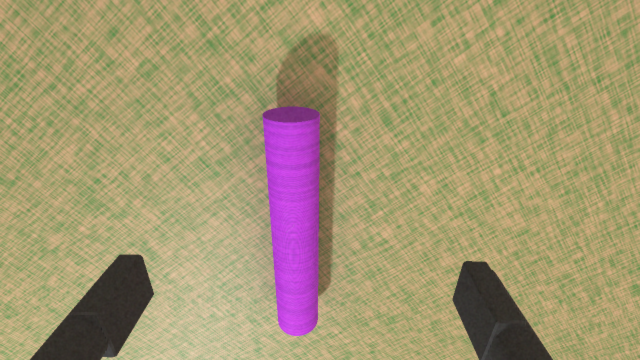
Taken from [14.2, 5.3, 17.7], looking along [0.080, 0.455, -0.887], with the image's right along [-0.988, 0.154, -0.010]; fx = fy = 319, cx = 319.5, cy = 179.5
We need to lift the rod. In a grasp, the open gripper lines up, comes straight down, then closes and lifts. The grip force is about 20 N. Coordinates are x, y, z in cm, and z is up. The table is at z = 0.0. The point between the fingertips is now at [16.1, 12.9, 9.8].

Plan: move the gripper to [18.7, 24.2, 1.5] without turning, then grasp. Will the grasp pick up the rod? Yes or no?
Yes

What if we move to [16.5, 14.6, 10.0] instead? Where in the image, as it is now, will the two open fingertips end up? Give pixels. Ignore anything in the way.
[153, 315] and [443, 321]

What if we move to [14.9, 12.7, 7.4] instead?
[205, 221] and [465, 226]
